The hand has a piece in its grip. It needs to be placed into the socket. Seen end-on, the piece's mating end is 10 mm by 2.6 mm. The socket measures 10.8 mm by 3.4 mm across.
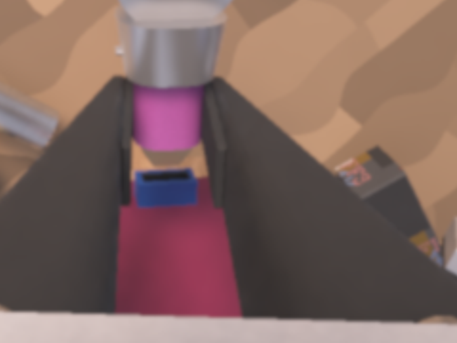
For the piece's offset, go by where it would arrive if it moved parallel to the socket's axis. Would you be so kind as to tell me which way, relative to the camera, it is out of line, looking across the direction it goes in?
Toward the camera
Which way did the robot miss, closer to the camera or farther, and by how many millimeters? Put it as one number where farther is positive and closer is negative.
-24.3 mm
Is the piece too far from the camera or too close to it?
Too close to the camera, by 24.3 mm.
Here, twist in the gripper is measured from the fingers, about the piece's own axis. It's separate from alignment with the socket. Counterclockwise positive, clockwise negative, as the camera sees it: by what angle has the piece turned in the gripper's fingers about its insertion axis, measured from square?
9°
